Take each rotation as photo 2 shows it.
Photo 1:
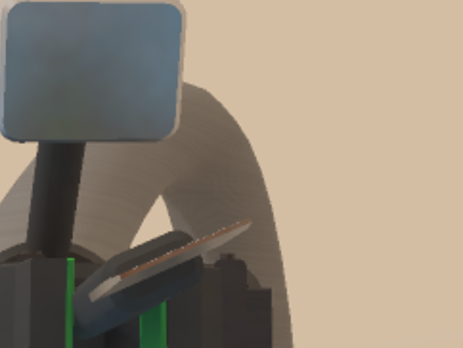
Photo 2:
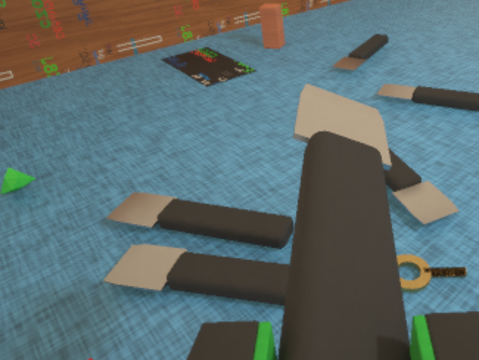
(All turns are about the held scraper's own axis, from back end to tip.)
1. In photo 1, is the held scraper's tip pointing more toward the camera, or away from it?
Toward
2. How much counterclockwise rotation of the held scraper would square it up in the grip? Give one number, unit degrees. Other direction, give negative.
24
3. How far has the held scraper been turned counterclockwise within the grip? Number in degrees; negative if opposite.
-24
